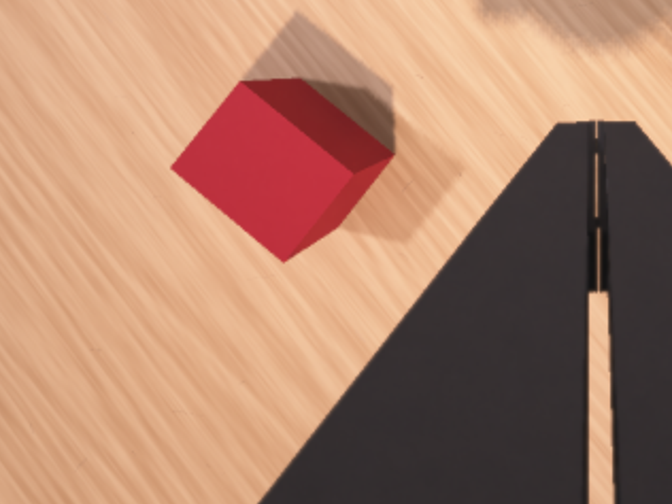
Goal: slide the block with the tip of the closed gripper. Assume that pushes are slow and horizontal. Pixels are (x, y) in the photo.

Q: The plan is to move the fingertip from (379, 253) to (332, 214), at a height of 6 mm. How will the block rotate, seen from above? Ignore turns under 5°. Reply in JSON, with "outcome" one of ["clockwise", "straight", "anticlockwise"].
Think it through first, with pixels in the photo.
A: In the photo, it goes mostly left.
The center of mass is at (292, 160). Projected to the push's height, it's at (309, 155).
The push's line passes below the center of mass.
Pushing left, below the center of mass, turns it clockwise.
Answer: {"outcome": "clockwise"}
